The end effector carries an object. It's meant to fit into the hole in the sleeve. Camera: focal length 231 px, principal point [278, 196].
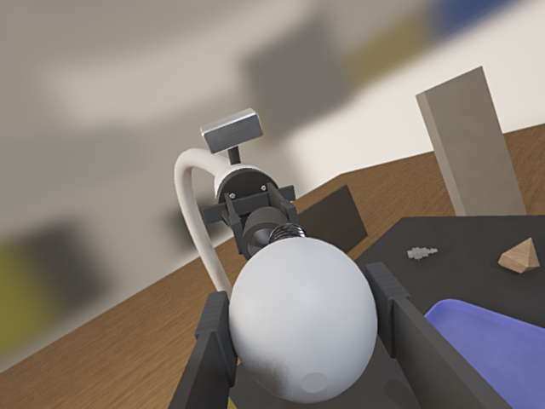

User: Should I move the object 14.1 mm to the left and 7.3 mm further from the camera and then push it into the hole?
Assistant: Yes. It's already straight, so go ahead.
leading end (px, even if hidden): [288, 240]
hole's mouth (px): [267, 246]
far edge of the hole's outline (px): [269, 263]
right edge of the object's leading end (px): [306, 238]
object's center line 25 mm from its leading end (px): [292, 261]
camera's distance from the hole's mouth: 16.2 cm
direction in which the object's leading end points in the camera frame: [-0.05, -0.29, 0.96]
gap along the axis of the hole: 6.8 mm
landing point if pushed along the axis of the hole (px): [287, 235]
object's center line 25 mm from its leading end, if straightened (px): [292, 262]
